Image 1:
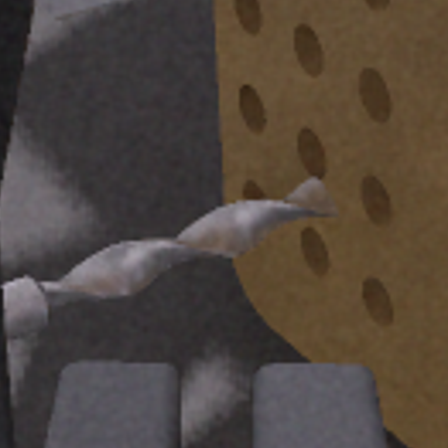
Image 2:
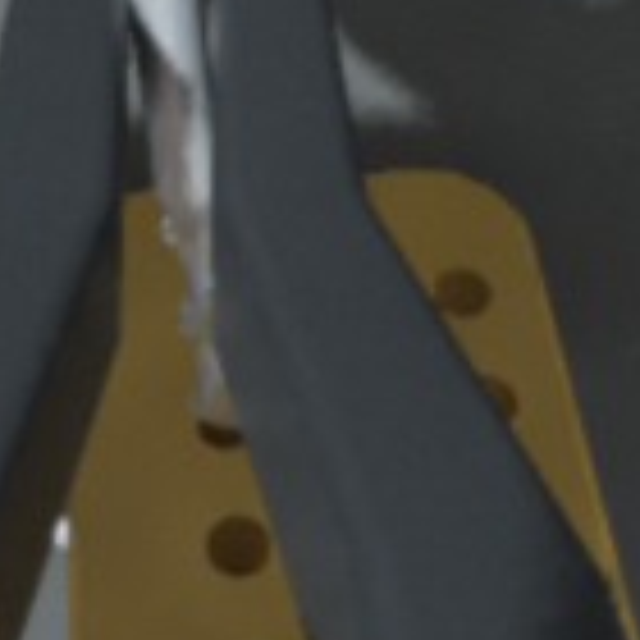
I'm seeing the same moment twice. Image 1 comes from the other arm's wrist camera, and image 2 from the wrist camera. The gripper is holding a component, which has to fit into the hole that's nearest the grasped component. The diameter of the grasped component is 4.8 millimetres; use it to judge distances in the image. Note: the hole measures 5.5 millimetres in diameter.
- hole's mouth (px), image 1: [376, 201]
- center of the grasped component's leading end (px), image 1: [324, 197]
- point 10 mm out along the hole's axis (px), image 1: [287, 232]
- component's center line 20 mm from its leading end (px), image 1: [143, 263]
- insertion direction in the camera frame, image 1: [0.86, -0.30, 0.41]
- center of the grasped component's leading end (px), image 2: [217, 413]
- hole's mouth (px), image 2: [226, 421]
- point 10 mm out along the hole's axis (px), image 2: [224, 355]
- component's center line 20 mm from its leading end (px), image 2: [199, 274]
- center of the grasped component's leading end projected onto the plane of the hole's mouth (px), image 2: [218, 454]
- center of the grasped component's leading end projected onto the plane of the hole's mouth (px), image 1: [381, 178]
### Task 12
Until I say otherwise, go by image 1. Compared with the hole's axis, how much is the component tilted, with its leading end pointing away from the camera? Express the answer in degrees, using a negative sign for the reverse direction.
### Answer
+3
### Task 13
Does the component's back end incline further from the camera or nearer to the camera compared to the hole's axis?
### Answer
nearer
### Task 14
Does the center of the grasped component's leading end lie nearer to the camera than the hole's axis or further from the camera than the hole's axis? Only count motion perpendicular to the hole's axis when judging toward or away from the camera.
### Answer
nearer
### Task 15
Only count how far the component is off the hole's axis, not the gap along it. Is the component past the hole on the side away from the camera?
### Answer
No
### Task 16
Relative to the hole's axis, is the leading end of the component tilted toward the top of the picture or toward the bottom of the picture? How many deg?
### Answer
1 degree up
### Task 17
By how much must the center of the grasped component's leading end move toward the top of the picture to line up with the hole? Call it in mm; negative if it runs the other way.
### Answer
-2.0
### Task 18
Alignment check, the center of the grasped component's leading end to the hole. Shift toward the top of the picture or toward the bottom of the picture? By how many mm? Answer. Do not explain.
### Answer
2.0 mm down
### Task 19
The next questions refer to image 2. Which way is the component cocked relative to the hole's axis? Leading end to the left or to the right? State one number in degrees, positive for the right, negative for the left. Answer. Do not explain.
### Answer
+3
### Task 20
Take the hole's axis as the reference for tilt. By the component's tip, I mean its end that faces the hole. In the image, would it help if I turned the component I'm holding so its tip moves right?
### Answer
No
